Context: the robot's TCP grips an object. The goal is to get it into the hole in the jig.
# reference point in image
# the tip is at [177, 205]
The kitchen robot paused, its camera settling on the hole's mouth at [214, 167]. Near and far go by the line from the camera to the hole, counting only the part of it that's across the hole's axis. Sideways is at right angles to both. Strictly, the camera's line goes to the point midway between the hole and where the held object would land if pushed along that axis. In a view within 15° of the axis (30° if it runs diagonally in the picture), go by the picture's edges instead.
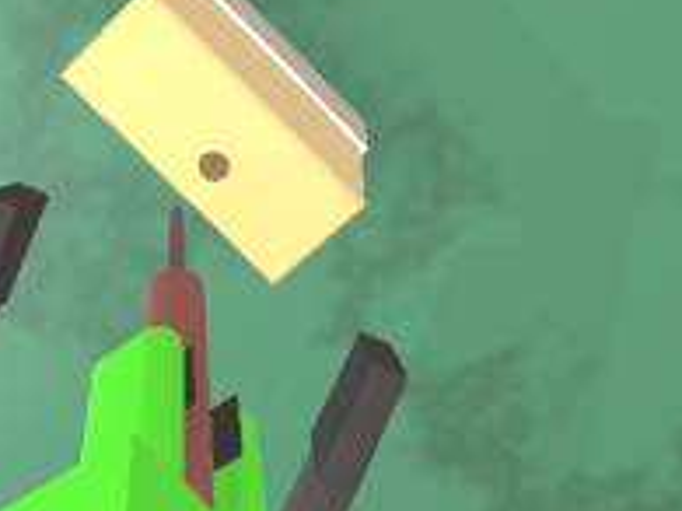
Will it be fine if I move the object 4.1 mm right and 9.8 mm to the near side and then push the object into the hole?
Not yet. Tilt the object's tail end 9 degrees left, pivoting on its tip. Then make that move, and guide it straight in.

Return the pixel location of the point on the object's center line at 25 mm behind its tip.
[176, 254]

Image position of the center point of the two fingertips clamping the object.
[176, 395]

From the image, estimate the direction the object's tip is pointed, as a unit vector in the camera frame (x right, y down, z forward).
[0.01, -0.40, 0.92]

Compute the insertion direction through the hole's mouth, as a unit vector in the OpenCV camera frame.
[0.16, -0.33, 0.93]

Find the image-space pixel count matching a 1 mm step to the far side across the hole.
4.3

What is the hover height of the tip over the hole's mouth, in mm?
5.6 mm

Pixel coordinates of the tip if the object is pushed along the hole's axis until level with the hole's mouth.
[180, 197]
